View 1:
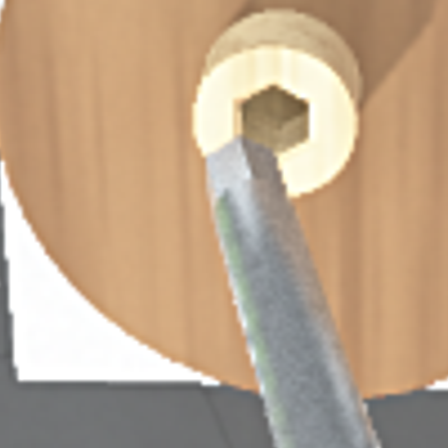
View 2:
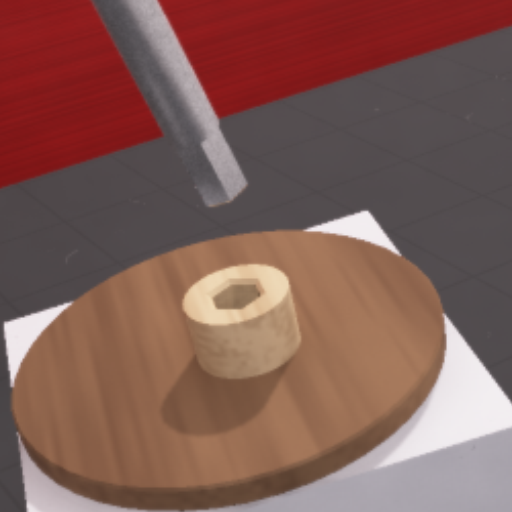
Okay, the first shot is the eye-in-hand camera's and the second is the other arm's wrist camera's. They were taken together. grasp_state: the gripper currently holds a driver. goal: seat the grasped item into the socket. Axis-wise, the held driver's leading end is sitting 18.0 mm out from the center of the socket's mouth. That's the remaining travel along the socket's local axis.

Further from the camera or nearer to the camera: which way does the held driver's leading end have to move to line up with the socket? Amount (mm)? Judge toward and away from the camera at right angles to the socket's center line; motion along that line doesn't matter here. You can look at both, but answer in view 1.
Further, 2.7 mm
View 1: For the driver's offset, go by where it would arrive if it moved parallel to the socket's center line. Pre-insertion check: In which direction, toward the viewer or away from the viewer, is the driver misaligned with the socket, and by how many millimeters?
Toward the viewer, 2.7 mm
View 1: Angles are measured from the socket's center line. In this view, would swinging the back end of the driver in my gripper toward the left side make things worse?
No
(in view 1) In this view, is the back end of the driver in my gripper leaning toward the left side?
No
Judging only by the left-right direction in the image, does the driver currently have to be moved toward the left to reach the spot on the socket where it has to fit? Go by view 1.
No
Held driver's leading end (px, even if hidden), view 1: (239, 169)
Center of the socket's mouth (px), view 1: (274, 123)
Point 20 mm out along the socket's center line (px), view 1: (258, 210)
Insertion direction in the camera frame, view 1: [0.00, -0.50, 0.86]
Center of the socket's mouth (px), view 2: (235, 293)
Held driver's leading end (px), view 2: (225, 192)
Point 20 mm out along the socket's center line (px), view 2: (205, 174)
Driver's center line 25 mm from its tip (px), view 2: (143, 37)
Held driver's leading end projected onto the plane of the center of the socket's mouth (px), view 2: (251, 300)
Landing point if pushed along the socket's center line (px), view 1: (256, 93)
